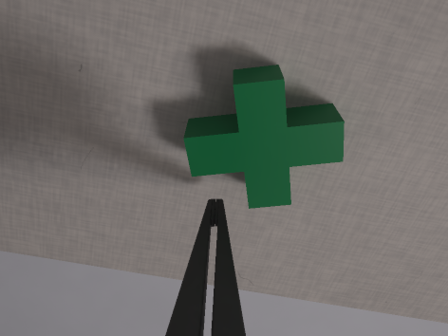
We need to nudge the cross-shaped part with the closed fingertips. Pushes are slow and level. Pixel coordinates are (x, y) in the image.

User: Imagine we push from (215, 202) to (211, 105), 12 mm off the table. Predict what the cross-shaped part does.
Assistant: It slides, and turns clockwise by about 45° (seen from above).
